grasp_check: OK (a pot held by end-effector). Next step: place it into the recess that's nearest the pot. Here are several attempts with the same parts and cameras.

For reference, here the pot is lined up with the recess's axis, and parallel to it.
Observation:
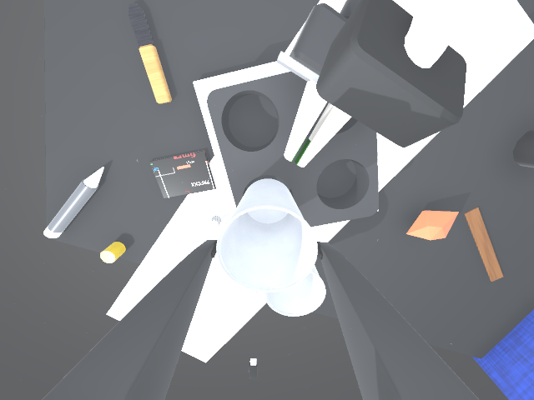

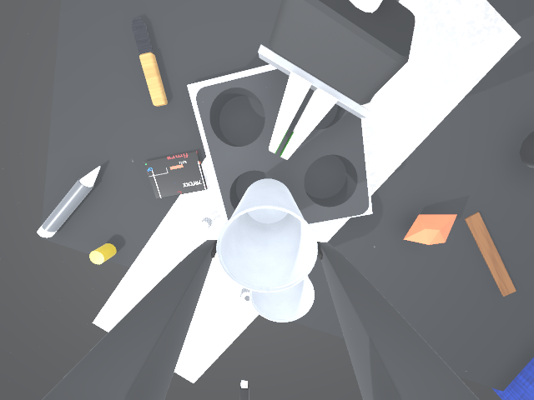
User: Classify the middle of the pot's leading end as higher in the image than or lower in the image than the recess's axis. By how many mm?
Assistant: Lower, 5.3 mm
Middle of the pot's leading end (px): (267, 202)
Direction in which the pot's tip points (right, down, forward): [0.00, -0.35, 0.94]

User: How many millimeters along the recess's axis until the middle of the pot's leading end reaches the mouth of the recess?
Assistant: Unclear when looking along the axis: about 0 to 21 mm. A look from the side would settle it.

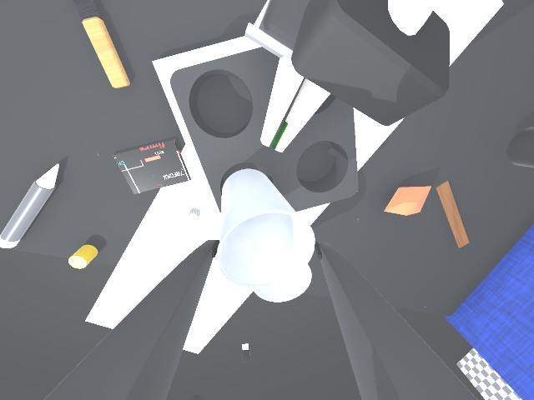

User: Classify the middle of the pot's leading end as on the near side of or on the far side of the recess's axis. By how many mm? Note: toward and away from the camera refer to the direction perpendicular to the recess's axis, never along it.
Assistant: Far side, 2.9 mm
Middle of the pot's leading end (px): (247, 192)
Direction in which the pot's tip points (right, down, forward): [-0.23, -0.47, 0.85]

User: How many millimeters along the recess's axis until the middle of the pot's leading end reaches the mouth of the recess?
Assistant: Unclear from this far: about 0 to 20 mm. A closer look would settle it.

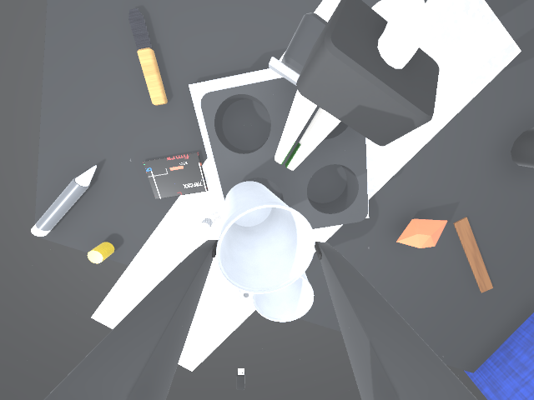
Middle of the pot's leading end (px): (249, 204)
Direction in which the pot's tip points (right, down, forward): [-0.22, -0.32, 0.92]

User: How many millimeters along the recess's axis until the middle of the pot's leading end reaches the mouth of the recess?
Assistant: Unclear from this far: about 0 to 25 mm. A closer look would settle it.

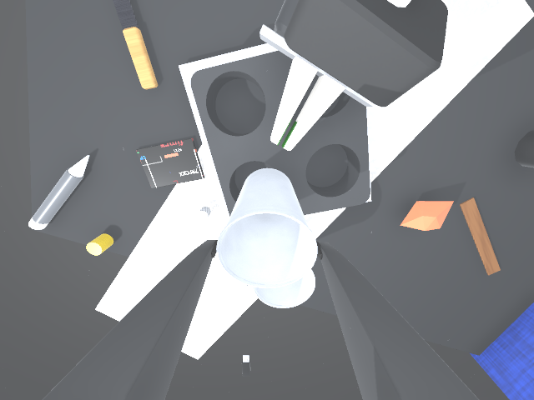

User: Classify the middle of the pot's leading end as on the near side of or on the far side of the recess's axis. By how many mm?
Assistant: Far side, 1.7 mm
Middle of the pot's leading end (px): (267, 191)
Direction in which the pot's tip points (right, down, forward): [0.00, -0.48, 0.88]

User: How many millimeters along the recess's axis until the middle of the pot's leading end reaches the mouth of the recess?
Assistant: Unclear from this far: about 0 to 21 mm. A closer look would settle it.

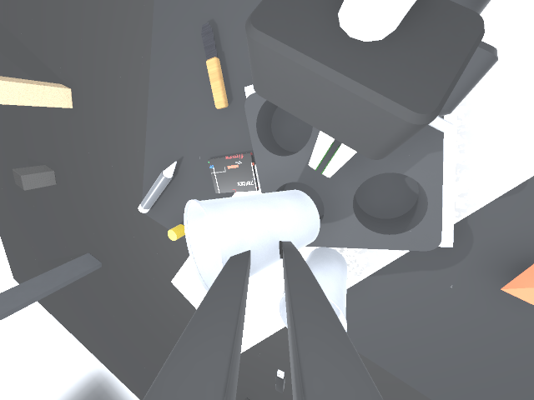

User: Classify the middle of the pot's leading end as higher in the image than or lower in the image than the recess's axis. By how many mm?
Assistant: Lower, 0.2 mm
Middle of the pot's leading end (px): (297, 217)
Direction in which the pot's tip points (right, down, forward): [0.79, -0.18, 0.59]
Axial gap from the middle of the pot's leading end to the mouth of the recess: 20.0 mm

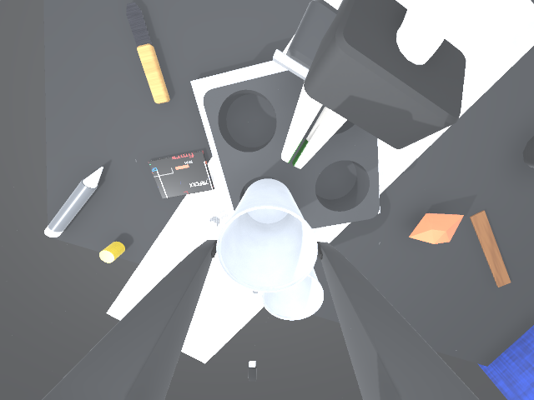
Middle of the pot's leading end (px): (267, 202)
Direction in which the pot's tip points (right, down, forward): [0.00, -0.35, 0.94]

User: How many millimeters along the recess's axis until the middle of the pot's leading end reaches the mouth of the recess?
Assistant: Unclear from this far: about 0 to 18 mm. A closer look would settle it.
